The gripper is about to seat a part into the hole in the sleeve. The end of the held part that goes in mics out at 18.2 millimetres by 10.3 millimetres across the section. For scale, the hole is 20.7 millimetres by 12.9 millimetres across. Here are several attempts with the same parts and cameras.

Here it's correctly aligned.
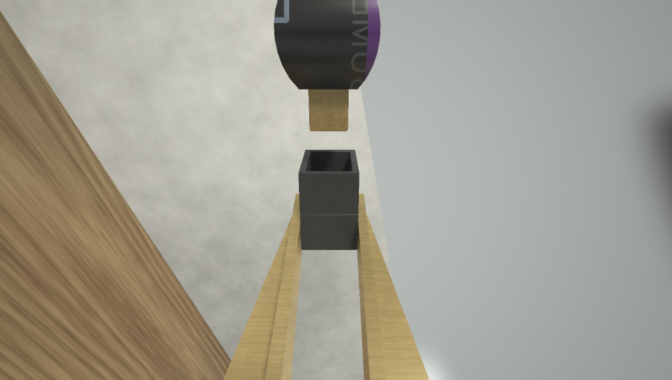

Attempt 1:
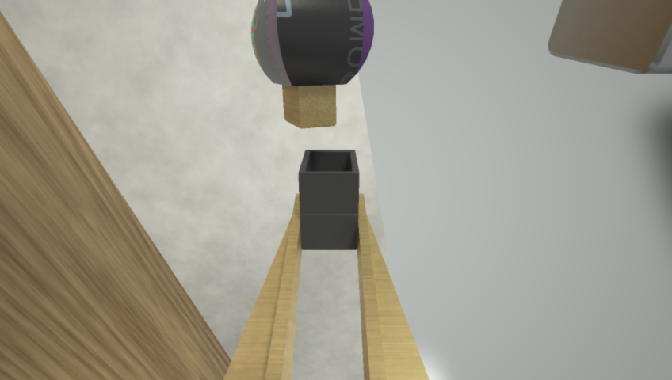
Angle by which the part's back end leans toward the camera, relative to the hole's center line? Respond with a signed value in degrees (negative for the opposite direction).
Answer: -3
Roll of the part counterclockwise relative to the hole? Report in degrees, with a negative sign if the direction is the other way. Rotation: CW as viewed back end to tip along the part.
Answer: 21
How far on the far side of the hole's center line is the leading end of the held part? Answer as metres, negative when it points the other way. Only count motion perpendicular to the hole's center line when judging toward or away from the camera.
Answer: 0.0013
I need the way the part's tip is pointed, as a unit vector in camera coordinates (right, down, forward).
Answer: [0.02, 0.95, 0.32]

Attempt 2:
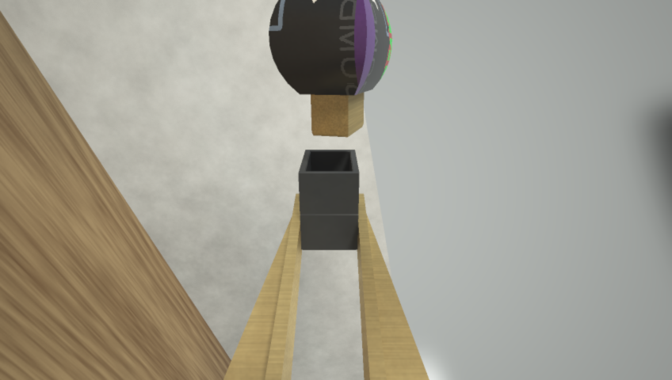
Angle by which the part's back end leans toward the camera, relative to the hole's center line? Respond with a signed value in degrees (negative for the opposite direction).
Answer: -2
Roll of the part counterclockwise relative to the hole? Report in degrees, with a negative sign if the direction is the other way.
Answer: -17
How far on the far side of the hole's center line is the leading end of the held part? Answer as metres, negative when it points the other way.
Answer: 0.0000
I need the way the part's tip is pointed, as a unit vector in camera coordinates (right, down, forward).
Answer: [0.01, 0.94, 0.33]

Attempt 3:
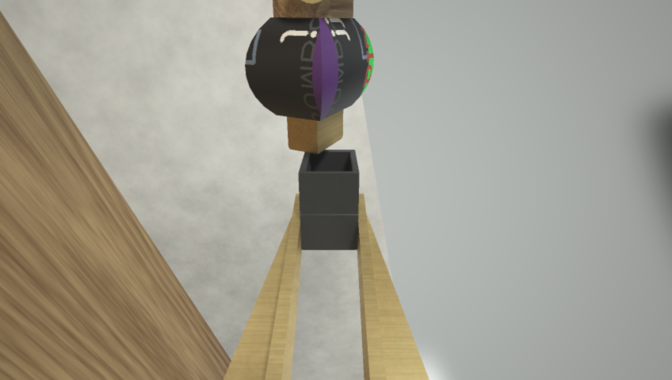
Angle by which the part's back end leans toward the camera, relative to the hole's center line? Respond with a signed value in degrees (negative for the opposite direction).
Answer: 4
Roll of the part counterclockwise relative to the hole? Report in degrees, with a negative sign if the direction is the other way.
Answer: -26
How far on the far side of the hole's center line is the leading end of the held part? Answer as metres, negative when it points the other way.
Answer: 0.0111
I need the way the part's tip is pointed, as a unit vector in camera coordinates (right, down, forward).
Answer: [-0.01, 0.90, 0.43]

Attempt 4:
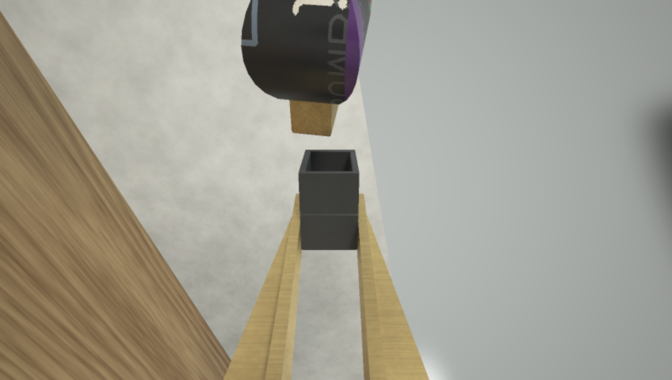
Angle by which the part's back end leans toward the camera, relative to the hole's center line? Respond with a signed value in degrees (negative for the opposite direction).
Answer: 22
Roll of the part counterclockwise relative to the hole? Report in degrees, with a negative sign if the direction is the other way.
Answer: -8
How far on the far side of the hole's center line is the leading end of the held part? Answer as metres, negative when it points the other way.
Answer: -0.0039
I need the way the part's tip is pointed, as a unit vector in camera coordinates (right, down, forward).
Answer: [-0.02, 0.73, 0.68]

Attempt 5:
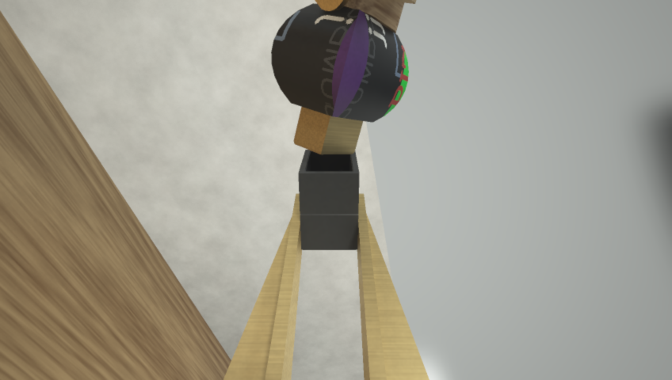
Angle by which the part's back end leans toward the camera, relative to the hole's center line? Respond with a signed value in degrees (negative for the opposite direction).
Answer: -5
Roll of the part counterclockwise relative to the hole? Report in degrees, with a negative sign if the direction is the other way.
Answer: -35
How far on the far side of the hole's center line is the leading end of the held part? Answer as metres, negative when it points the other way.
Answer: 0.0020
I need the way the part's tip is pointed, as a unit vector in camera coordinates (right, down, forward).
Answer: [-0.25, 0.93, 0.26]

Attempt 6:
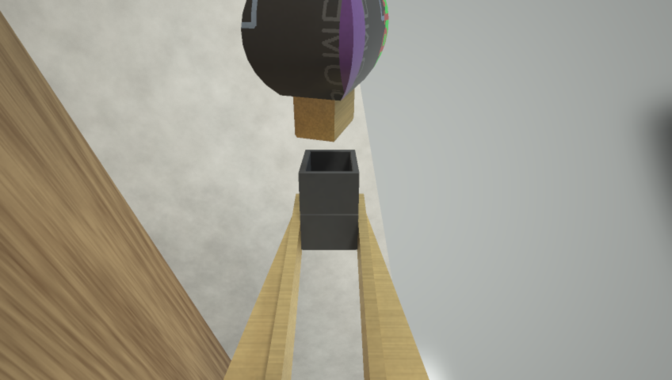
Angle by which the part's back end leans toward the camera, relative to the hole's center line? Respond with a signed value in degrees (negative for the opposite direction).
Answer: 8
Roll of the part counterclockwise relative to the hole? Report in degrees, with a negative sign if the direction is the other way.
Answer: -17
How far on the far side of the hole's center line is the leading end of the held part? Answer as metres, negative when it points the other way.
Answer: -0.0084
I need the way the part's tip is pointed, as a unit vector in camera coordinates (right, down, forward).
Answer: [0.00, 0.87, 0.49]

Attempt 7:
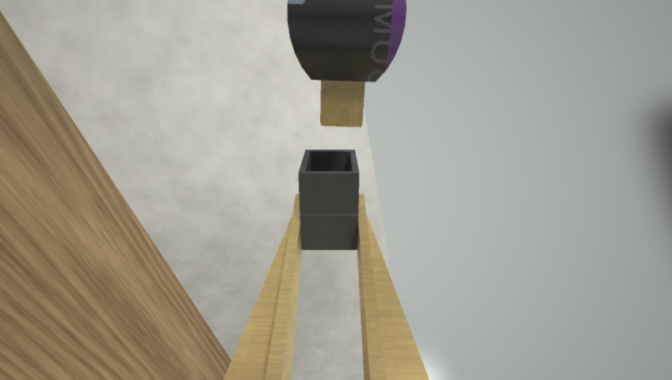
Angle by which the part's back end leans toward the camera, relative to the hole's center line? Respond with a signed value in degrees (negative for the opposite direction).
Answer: 1
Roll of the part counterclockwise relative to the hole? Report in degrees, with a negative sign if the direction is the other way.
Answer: 0
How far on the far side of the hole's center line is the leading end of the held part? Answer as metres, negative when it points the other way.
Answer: -0.0075
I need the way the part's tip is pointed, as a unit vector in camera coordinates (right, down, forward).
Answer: [-0.03, 0.92, 0.38]
